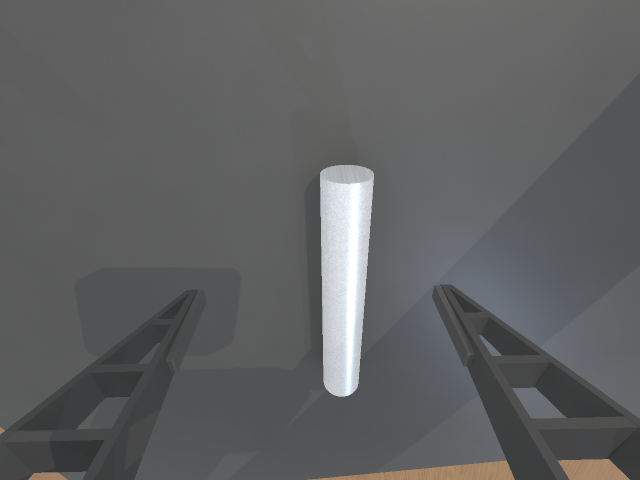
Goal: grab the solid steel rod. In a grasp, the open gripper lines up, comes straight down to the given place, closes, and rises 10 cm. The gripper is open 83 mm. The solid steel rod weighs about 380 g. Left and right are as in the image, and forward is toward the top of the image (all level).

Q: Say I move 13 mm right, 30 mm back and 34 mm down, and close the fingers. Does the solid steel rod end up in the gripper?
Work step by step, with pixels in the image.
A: Open fingertips: (262, 295) and (426, 291)
Their height above the table: 10 mm
Way in: clear.
The fingers overlap it by 11 mm from their tips.
Width at the pads: 21 mm
Once gripped, the pads press on it about 5° from head-on.
Weight: about 380 g
Center of mass: (343, 298), 3 mm horizontally from the middle of where it's gripped
The pads can hold that.
Answer: Yes
